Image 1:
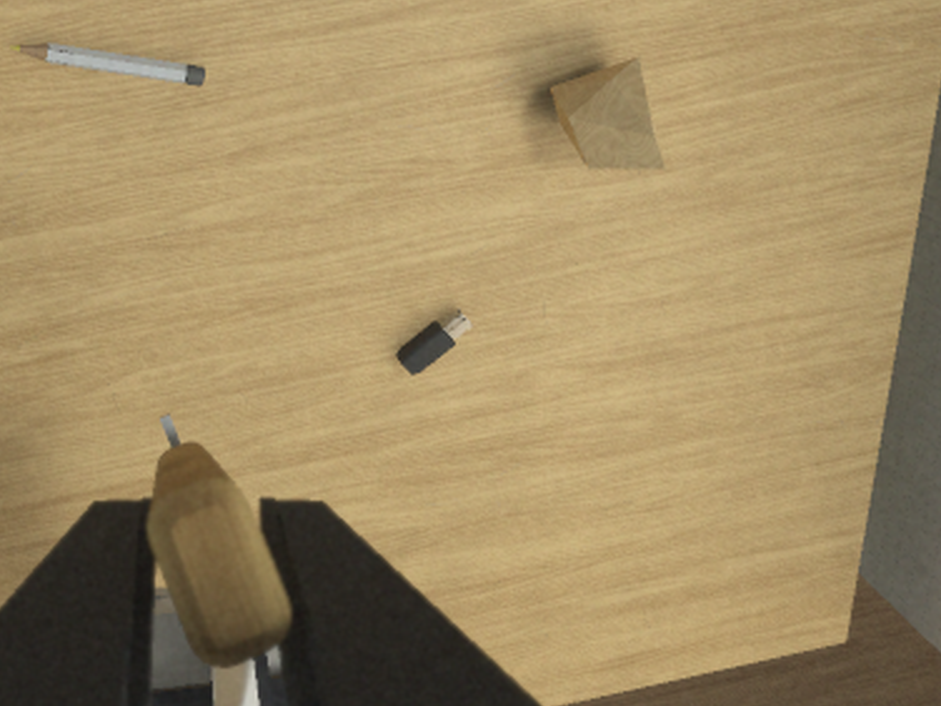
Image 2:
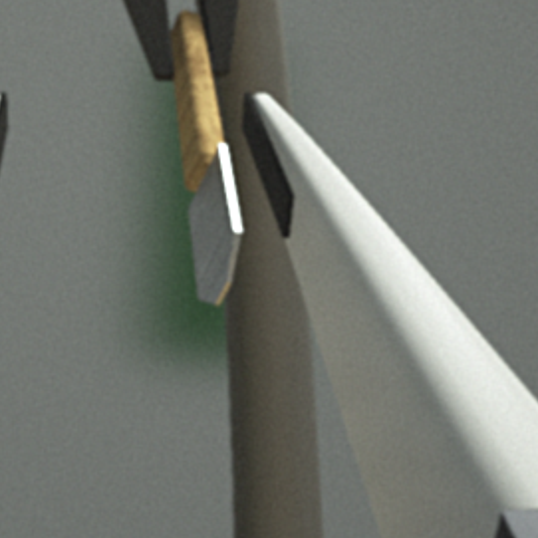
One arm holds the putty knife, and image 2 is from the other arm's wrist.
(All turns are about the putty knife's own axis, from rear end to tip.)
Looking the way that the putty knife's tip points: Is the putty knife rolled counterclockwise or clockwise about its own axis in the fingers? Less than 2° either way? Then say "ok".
counterclockwise
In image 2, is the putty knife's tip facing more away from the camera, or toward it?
toward
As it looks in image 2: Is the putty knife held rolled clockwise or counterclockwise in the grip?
clockwise
